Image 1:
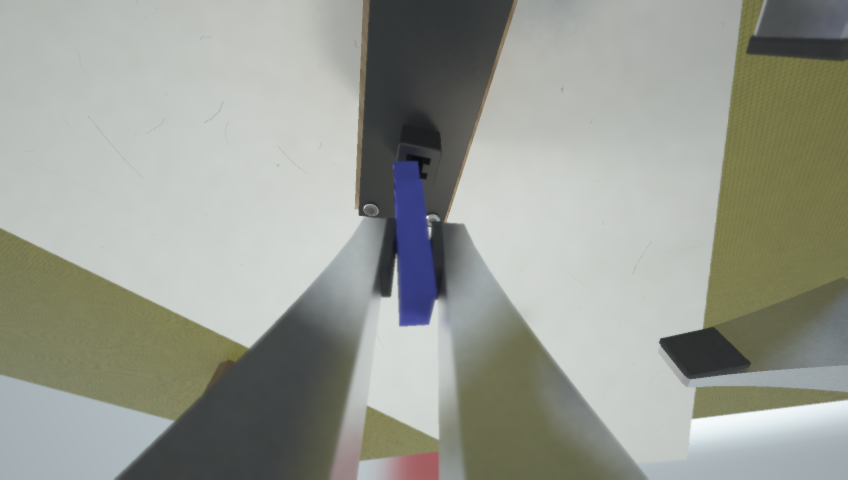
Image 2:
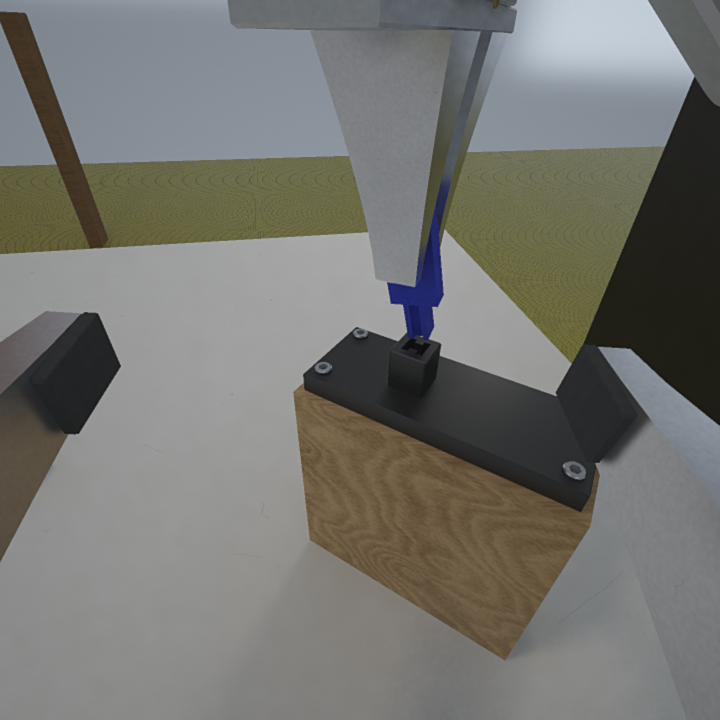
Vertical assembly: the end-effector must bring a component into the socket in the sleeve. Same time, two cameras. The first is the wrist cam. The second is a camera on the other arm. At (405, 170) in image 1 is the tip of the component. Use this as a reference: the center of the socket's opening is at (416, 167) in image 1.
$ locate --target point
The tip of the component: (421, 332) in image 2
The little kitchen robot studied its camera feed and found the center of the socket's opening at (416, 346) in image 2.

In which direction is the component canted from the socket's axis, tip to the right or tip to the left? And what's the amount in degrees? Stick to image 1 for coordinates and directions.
Left, 7°
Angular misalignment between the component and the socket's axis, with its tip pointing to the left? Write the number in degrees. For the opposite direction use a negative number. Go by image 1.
7
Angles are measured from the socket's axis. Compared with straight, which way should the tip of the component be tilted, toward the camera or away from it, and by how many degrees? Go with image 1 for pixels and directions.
Away from the camera, 10°
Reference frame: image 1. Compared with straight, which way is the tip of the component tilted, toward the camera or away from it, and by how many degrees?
Toward the camera, 10°
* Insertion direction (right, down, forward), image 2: [-0.01, 0.79, 0.61]
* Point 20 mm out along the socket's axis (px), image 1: (414, 202)
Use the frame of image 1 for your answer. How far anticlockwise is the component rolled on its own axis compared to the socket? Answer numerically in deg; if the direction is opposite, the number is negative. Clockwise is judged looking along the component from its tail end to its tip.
7
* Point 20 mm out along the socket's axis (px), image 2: (422, 295)
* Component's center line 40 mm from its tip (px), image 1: (414, 283)
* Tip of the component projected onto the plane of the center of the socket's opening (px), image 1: (406, 165)
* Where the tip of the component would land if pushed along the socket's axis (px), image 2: (420, 341)
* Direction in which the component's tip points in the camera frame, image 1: [-0.09, -0.79, 0.61]
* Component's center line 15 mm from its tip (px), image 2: (416, 296)
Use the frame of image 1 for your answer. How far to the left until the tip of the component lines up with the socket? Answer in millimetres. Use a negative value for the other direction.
-4
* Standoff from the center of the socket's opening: 4 mm
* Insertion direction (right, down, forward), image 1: [0.01, -0.67, 0.74]
